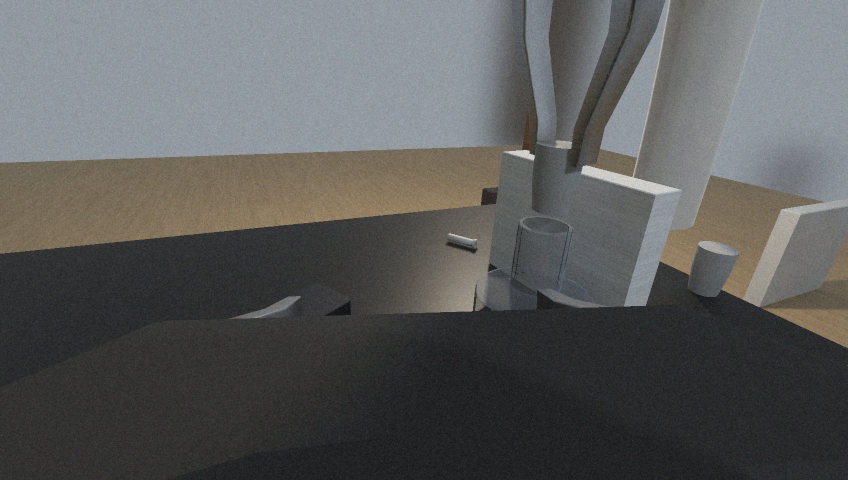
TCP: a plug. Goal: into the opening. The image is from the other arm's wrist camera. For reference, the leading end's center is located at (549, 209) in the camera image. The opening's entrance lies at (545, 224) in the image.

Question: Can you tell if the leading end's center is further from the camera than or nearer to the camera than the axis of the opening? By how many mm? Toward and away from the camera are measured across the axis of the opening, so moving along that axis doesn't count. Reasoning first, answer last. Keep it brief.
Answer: Leading end at (549, 209), opening at (545, 224)
Gap along the axis ≈ 6.8 mm
Pushed straight in, it lands at (547, 221)
Its miss has a component of 3.8 px further from the camera
Scale that way ≈ 0.56 px/mm
Offset = 3.8 / 0.56 = 6.8 mm
Answer: further, 6.8 mm

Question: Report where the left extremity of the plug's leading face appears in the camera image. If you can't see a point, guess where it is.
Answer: (531, 207)

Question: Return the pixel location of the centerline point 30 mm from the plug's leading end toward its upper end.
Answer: (559, 157)

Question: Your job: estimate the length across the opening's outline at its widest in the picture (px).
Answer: 47 px

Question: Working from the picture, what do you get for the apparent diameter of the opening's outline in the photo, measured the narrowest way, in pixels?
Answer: 15 px

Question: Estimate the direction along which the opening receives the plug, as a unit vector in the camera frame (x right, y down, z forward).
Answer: [-0.05, 0.91, 0.40]

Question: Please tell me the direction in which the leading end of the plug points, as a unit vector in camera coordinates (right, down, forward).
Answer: [-0.04, 0.91, 0.41]

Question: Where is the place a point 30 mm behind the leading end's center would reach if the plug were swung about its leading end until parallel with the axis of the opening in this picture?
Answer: (559, 157)
